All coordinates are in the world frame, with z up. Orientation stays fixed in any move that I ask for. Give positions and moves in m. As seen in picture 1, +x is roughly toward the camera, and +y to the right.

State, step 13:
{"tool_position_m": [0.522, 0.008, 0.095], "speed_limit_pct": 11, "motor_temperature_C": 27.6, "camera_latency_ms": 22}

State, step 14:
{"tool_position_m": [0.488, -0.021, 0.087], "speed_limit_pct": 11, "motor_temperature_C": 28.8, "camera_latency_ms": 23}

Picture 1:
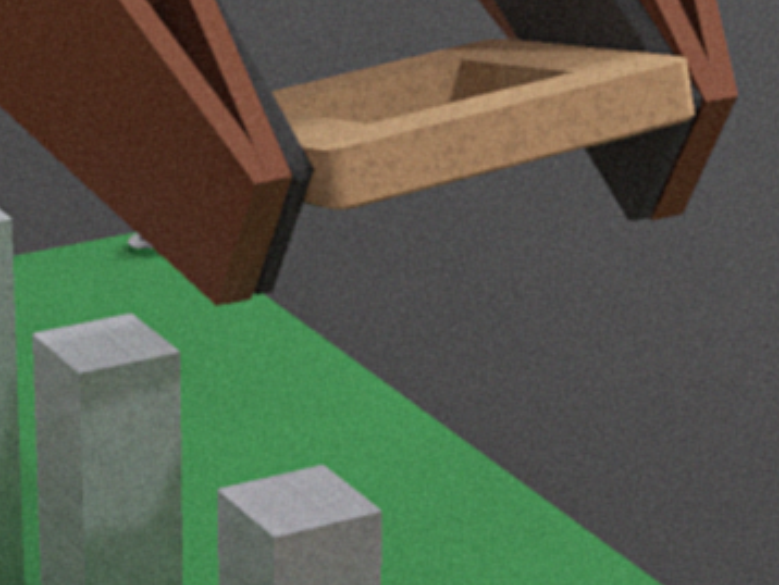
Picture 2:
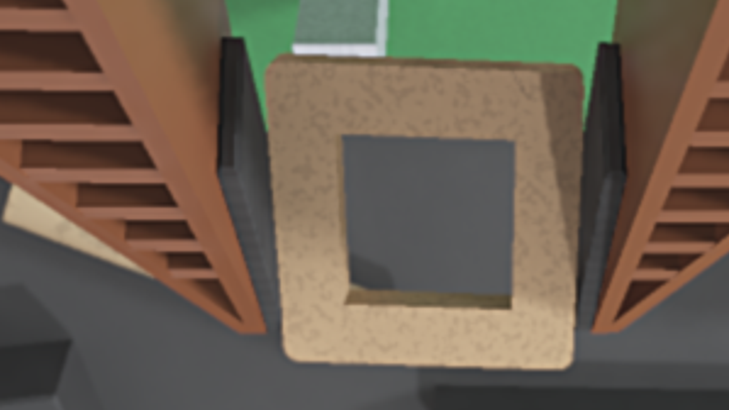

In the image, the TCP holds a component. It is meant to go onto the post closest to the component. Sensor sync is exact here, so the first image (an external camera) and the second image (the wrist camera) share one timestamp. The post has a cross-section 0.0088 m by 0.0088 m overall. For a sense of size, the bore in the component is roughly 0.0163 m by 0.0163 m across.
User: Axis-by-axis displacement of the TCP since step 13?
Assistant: [-0.034, -0.029, -0.008]
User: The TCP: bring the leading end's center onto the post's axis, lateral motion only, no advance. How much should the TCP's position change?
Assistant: [0.006, -0.008, 0.000]
